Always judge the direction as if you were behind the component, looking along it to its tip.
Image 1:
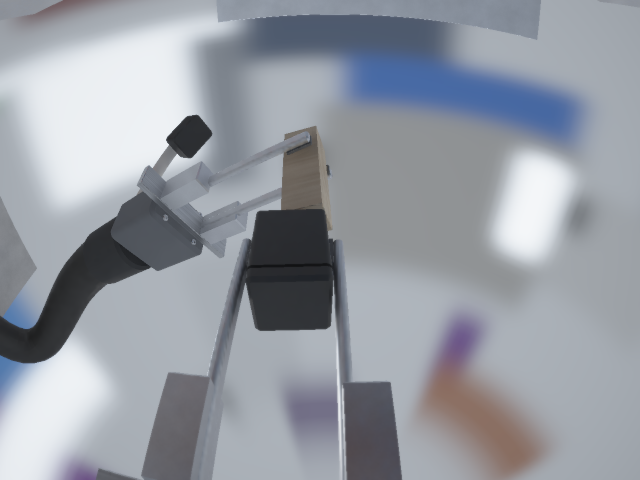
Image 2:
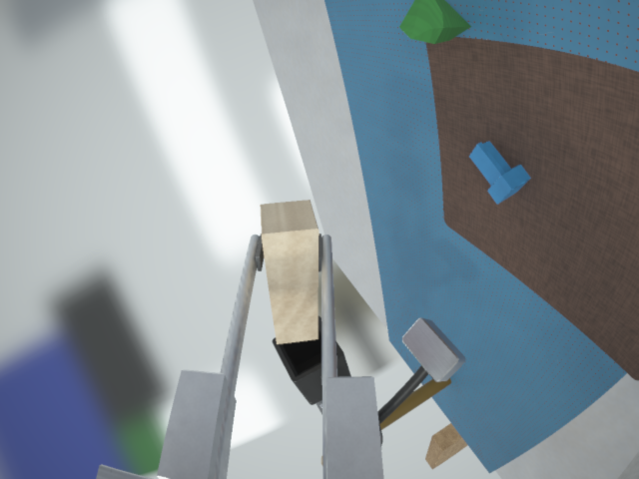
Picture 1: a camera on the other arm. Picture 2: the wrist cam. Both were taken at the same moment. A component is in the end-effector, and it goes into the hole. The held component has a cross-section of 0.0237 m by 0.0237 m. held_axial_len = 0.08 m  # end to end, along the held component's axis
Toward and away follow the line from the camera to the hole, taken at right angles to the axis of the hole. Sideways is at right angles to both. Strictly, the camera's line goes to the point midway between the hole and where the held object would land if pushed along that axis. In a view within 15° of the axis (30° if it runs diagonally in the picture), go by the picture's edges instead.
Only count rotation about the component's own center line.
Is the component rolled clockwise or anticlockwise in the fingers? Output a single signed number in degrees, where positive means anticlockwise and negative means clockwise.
10
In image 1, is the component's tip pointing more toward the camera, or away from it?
Toward
